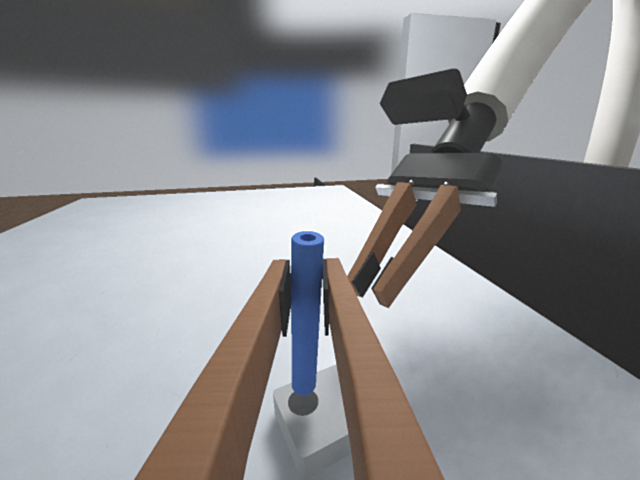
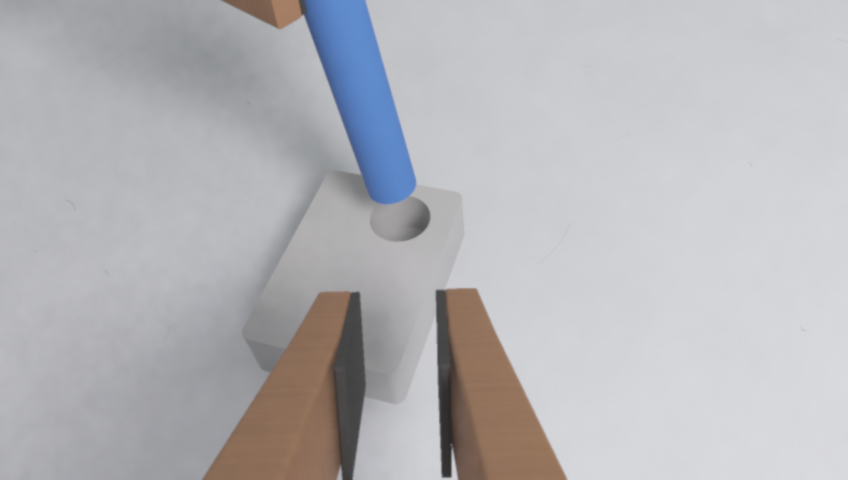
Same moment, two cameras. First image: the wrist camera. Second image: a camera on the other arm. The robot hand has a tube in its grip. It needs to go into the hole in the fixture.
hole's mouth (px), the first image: (303, 401)
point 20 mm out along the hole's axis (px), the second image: (393, 176)
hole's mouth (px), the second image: (400, 217)
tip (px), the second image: (392, 186)
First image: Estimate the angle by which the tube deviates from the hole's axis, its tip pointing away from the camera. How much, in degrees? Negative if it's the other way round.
+6
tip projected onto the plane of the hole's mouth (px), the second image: (397, 218)
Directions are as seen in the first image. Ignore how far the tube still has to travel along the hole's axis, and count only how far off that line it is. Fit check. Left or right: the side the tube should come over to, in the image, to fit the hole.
Left
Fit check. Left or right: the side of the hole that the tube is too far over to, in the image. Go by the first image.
Right
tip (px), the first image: (303, 383)
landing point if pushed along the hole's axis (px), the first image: (304, 401)
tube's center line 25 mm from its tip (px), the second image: (372, 126)
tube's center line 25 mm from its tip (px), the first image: (304, 356)
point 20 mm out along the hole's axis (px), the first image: (302, 378)
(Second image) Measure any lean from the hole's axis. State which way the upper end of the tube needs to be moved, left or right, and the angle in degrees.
Right, 6 degrees
